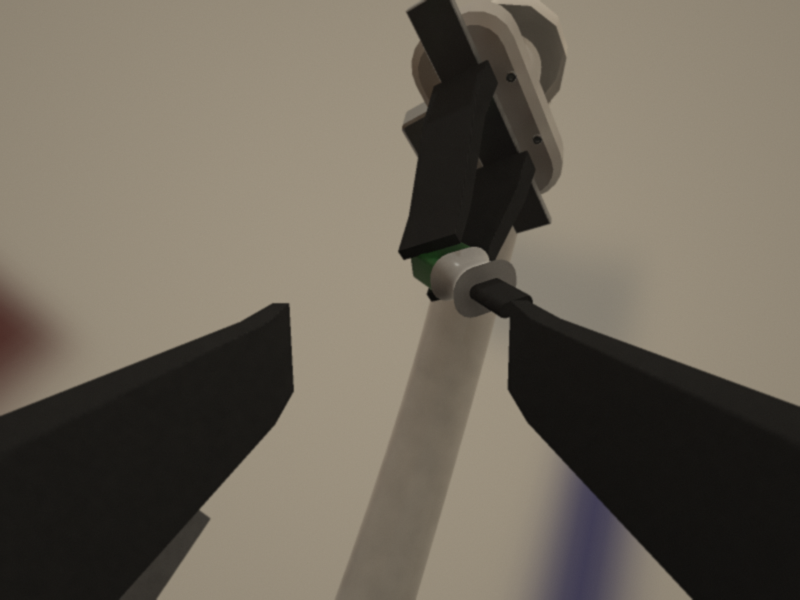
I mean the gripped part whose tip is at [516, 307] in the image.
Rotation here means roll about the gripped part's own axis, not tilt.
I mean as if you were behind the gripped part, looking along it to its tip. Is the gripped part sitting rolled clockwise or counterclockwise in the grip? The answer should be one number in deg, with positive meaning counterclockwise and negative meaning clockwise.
24
